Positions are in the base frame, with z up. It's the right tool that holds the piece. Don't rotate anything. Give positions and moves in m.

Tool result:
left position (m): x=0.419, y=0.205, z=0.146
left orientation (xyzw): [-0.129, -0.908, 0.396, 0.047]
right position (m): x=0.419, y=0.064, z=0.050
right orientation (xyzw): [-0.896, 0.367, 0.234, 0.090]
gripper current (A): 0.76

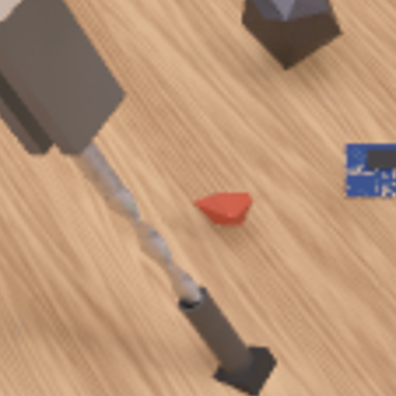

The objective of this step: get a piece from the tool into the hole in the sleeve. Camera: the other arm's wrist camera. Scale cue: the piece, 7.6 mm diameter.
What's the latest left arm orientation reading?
[-0.129, -0.908, 0.396, 0.047]

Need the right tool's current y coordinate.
0.064

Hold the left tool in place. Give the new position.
x=0.419, y=0.205, z=0.146
